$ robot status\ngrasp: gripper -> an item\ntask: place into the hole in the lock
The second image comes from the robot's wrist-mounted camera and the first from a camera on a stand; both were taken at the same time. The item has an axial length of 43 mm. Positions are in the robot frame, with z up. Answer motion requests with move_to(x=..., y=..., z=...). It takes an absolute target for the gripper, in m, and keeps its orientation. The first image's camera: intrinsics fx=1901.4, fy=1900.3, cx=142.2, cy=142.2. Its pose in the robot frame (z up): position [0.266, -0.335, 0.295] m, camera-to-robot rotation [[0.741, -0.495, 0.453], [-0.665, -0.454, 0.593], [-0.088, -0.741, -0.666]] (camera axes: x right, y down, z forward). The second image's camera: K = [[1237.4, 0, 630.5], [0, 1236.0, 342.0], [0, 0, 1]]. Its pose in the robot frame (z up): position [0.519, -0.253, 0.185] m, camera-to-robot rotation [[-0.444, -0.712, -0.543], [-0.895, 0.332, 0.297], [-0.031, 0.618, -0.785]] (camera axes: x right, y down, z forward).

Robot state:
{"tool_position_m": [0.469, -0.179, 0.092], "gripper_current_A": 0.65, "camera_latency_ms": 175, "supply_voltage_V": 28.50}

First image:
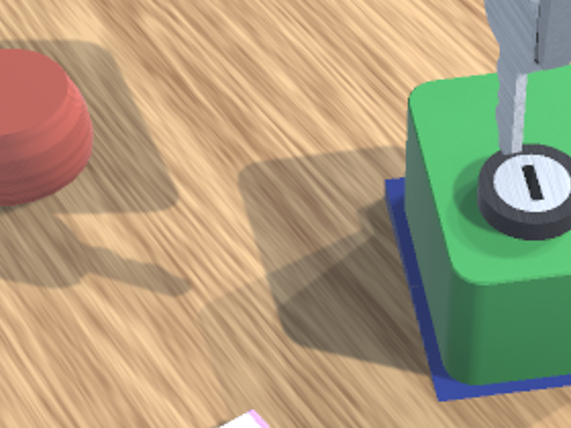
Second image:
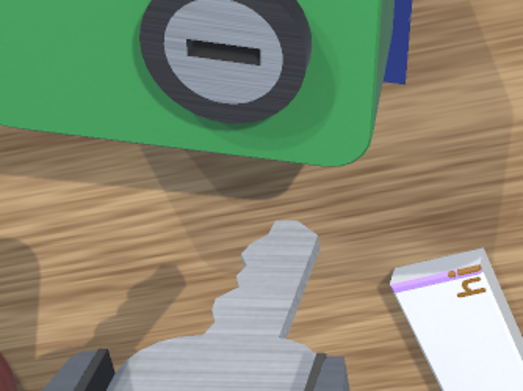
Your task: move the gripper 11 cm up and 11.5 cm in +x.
move_to(x=0.584, y=-0.179, z=0.202)

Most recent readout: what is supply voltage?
28.50 V
